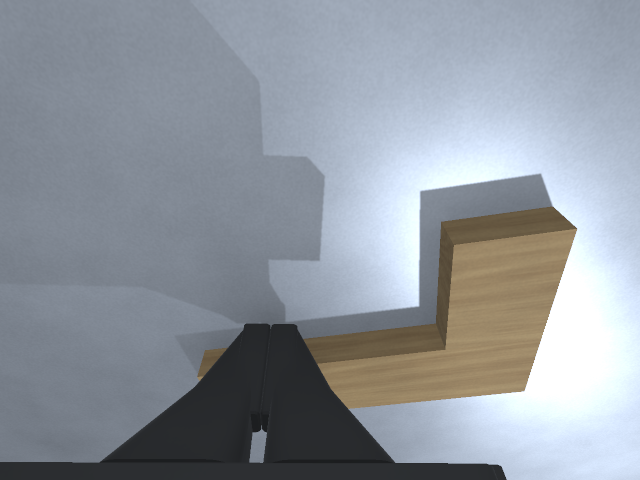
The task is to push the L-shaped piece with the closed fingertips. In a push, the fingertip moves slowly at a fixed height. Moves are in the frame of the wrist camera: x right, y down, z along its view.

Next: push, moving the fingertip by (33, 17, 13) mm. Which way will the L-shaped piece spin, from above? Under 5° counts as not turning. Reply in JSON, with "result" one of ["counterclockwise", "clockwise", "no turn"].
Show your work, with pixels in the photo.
The push goes from (271, 333) to (369, 371).
In the photo, it goes mostly right.
The center of mass is at (394, 350).
The push's line passes below the center of mass.
Pushing right, below the center of mass, turns it counterclockwise.
Answer: {"result": "counterclockwise"}

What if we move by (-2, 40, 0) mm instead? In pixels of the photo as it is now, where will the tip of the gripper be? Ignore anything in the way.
(263, 459)

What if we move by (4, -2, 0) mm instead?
(282, 327)
